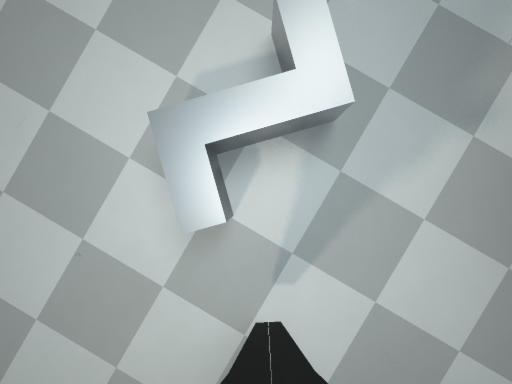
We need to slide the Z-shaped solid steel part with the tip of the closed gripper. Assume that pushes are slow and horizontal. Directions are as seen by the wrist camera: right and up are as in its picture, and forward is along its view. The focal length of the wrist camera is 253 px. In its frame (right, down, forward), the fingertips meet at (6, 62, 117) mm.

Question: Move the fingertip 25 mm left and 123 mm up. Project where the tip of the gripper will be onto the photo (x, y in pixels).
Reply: (214, 60)

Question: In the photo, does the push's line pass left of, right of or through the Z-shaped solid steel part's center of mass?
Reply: Left of it

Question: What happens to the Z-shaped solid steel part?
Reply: It slides, and turns clockwise by about 35° (seen from above).
